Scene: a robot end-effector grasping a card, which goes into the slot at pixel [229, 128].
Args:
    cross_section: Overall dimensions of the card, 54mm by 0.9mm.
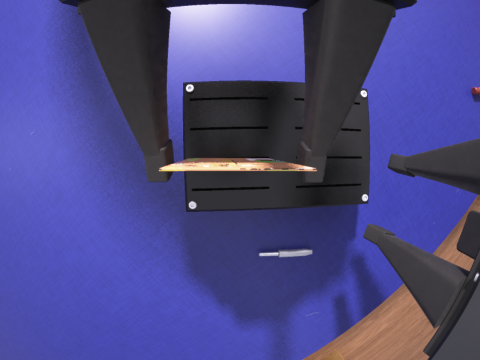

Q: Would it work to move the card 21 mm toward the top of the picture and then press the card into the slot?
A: Not yet. Tilt the card's back end 2° to the left, pivoting on its leading end. Then make that move, and slide it straight in.
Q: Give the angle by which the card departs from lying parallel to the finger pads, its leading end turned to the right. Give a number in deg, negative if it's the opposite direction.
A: -4
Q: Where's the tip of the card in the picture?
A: [228, 158]
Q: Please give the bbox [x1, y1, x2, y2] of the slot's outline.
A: [190, 126, 267, 130]
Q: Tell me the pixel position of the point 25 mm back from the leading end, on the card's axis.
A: [230, 160]
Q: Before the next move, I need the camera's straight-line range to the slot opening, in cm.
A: 17.0 cm
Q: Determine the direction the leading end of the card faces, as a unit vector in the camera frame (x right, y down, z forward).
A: [-0.09, -0.13, 0.99]
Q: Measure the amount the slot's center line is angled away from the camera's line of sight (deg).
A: 6
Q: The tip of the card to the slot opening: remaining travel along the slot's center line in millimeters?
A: Hard to tell when looking along the axis: probably 0 to 6 mm. A look from the side would settle it.
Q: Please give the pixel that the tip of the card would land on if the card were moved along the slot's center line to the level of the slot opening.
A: [228, 158]
